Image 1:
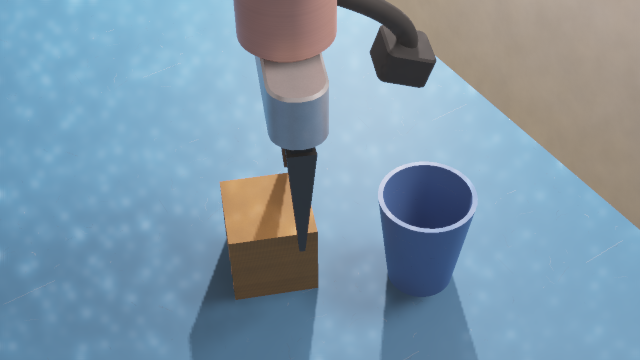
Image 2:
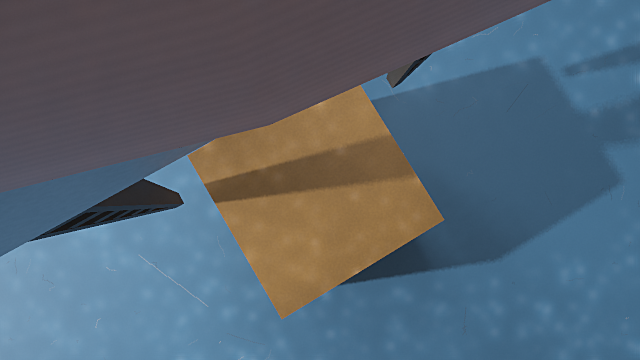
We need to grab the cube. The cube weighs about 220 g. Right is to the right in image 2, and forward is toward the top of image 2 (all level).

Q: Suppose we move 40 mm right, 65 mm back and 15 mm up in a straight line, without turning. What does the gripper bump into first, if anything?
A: Nothing
